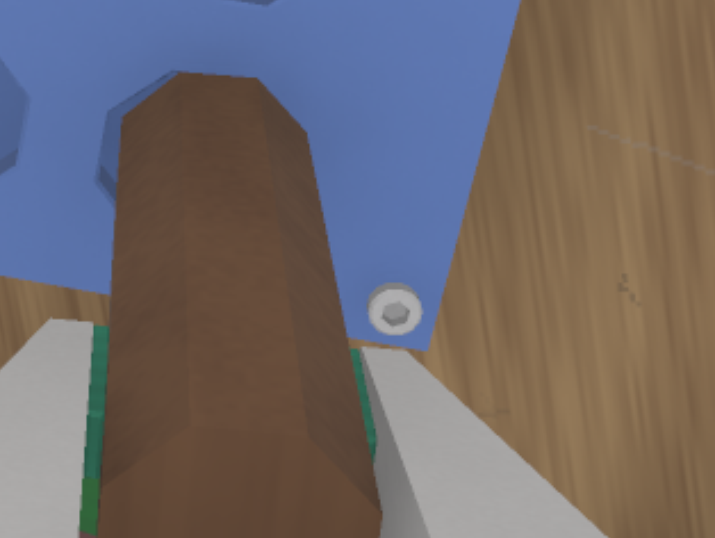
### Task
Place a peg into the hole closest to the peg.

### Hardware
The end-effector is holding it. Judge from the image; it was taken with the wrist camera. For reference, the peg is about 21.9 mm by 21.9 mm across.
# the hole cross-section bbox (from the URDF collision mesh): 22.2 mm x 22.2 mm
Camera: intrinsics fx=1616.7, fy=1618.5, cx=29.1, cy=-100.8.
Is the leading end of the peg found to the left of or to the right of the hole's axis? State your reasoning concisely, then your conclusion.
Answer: Tip at (210, 159), hole at (194, 163)
Gap along the axis ≈ 2.4 mm
Pushed straight in, it lands at (210, 150)
Its miss has a component of 16.0 px right
Scale that way ≈ 8.29 px/mm
Offset = 16.0 / 8.29 = 1.9 mm
Answer: right
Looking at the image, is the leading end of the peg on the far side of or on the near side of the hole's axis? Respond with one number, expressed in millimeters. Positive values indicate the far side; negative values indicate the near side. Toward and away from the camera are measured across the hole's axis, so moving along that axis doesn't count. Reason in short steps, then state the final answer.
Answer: Tip at (210, 159), hole at (194, 163)
Gap along the axis ≈ 2.4 mm
Pushed straight in, it lands at (210, 150)
Its miss has a component of 12.8 px to the near side
Scale that way ≈ 7.51 px/mm
Offset = 12.8 / 7.51 = 1.7 mm
Answer: -1.7
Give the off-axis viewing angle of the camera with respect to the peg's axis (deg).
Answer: 26°
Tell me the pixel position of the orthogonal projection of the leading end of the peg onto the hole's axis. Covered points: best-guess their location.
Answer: (195, 172)
